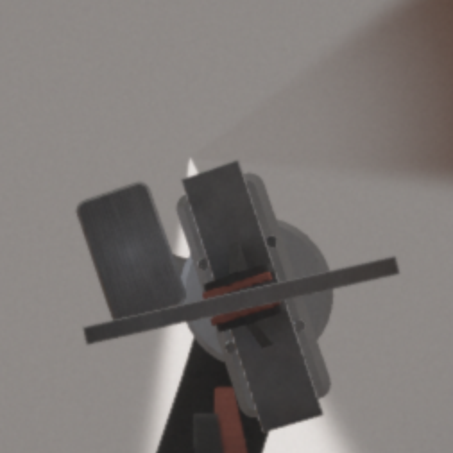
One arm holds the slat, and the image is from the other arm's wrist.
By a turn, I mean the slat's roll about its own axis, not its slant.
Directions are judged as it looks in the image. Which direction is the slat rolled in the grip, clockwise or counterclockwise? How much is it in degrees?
5 degrees clockwise

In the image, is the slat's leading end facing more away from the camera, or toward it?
toward
